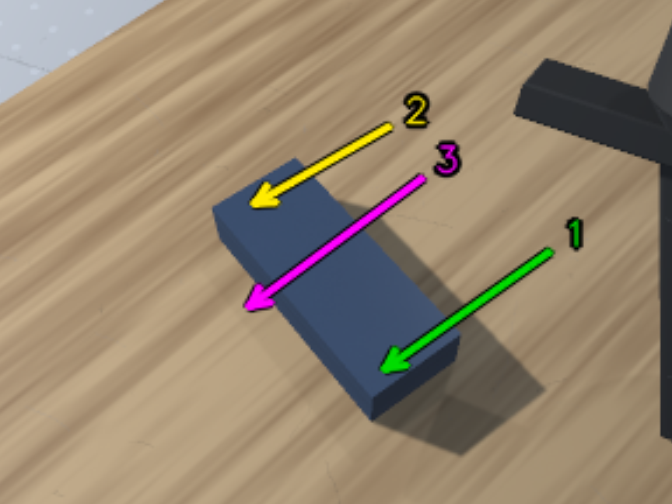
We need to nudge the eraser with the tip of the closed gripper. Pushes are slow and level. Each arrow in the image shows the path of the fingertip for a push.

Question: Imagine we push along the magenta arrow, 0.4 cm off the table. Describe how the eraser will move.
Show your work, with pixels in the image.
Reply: The push goes from [421, 178] to [249, 306].
In the image, it goes mostly left.
The center of mass is at [331, 282]. Projected to the push's height, it's at [331, 287].
The push's line passes above the center of mass.
Pushing left, above the center of mass, turns it counterclockwise.
Answer: It slides, and turns counterclockwise by about 50° (seen from above).
